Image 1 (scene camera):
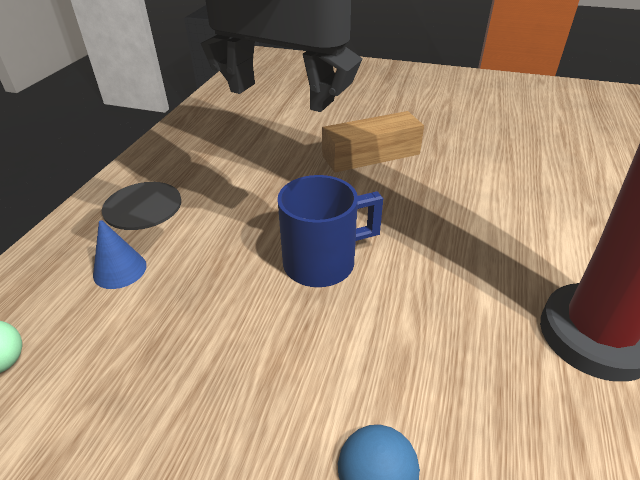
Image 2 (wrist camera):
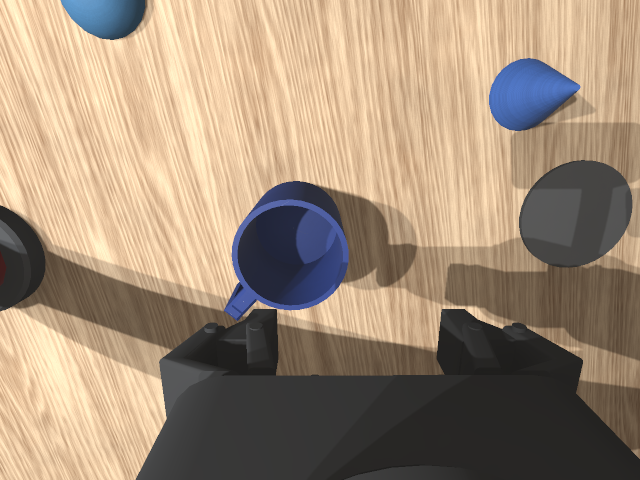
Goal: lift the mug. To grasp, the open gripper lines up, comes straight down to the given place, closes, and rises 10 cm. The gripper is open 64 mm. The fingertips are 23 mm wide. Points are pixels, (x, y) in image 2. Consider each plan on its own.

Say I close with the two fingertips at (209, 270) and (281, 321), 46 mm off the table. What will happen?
It's held firmly, and lifts cleanly.

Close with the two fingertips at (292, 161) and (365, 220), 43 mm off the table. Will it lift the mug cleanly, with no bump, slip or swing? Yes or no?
No

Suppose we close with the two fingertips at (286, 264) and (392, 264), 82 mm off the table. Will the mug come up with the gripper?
No
